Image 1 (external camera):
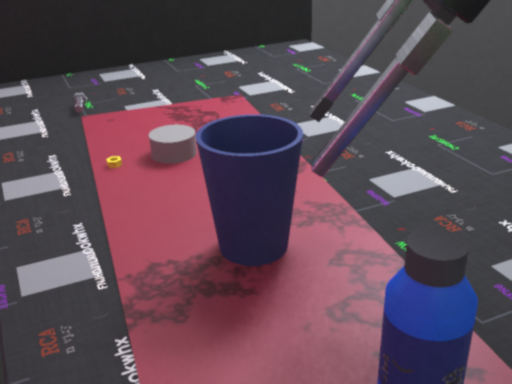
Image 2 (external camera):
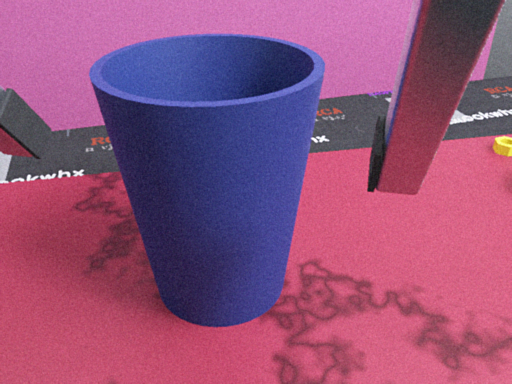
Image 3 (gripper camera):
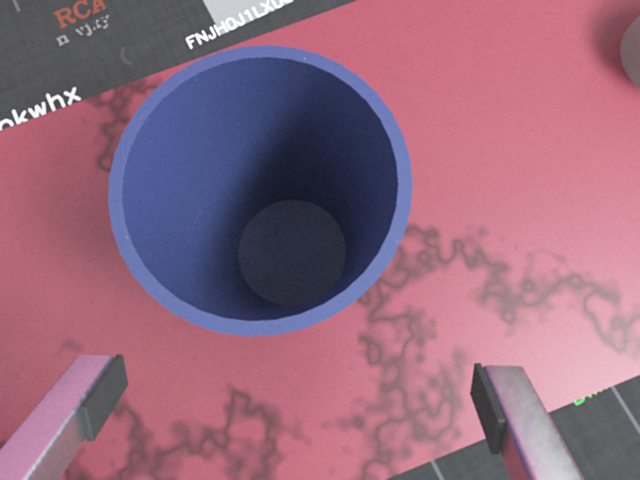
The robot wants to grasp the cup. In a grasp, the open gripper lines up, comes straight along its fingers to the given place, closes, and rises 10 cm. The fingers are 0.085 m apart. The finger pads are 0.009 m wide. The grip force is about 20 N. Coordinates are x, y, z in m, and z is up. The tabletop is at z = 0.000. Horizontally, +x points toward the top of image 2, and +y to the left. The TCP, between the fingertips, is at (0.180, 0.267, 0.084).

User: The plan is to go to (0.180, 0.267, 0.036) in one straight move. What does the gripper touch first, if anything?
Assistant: Nothing
